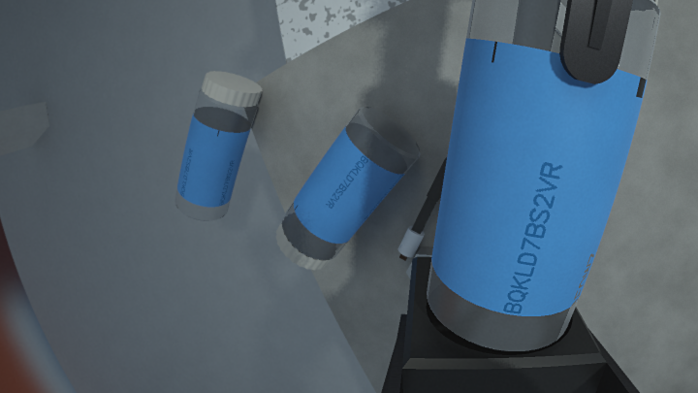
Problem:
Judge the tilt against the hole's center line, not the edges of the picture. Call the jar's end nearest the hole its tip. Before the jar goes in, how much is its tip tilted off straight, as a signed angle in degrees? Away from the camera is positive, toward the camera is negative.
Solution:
+3.2°

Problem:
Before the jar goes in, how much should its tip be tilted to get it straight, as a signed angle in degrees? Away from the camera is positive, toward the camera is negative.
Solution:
-3.2°

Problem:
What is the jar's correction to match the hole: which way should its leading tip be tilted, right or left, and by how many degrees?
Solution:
Right, 7.0 degrees

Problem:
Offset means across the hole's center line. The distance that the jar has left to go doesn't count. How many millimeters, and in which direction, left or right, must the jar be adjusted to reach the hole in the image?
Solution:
0.9 mm, right

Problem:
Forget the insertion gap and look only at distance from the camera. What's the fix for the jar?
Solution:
Move it away from the camera.

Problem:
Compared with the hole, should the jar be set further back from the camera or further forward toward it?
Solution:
Further back
